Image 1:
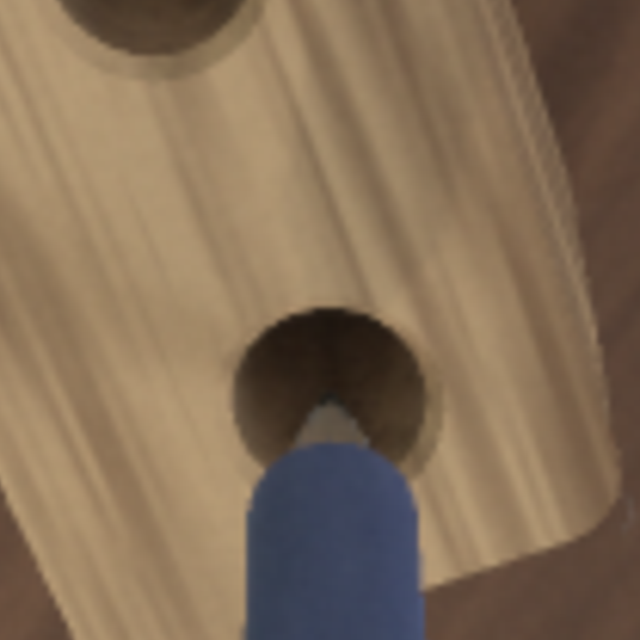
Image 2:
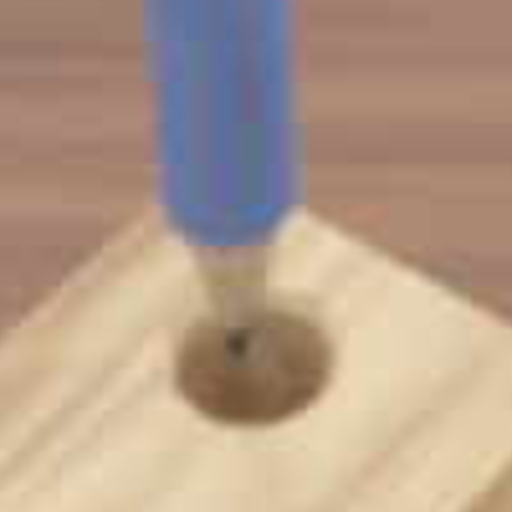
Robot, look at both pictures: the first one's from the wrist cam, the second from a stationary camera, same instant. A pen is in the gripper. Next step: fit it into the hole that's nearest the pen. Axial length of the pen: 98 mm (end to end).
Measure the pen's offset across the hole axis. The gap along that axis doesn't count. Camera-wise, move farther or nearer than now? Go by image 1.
Farther
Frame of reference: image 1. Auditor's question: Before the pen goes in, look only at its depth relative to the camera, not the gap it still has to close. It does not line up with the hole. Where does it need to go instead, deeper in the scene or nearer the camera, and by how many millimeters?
Deeper in the scene, 1.0 mm
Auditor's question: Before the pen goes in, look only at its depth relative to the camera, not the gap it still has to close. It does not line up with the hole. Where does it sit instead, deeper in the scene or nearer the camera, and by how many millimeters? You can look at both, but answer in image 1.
Nearer the camera, 1.0 mm
